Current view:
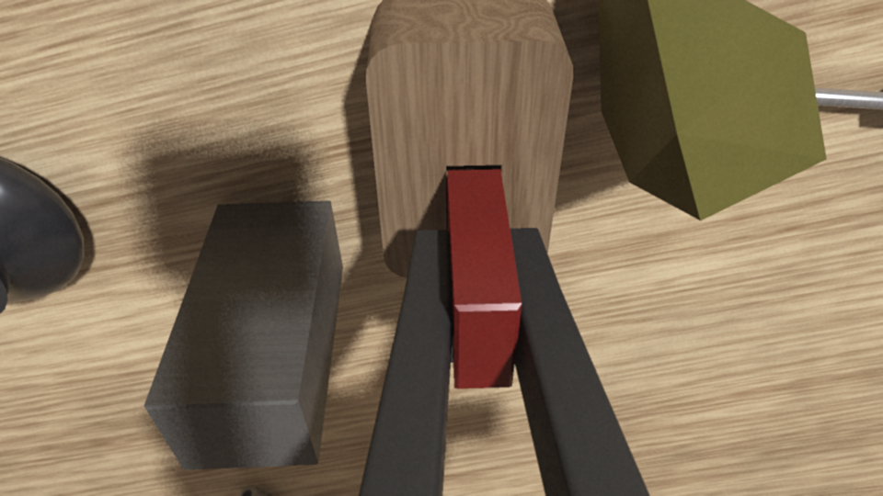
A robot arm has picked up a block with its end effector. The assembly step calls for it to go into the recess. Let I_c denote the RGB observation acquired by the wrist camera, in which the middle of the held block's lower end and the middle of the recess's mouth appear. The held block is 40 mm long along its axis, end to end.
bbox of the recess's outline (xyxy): [445, 164, 502, 250]
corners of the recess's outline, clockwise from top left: [445, 165], [502, 164], [496, 249], [446, 250]
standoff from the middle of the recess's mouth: 0.2 mm
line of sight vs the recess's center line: 40 degrees
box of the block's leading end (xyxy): [451, 170, 496, 248]
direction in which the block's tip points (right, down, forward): [-0.04, -0.68, 0.73]
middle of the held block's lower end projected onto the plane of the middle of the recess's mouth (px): [472, 211]
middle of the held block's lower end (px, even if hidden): [472, 211]
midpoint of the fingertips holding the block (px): [476, 257]

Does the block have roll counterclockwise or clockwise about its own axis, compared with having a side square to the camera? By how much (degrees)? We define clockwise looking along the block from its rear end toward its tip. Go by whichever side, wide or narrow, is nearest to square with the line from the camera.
5 degrees clockwise
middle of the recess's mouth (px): [472, 210]
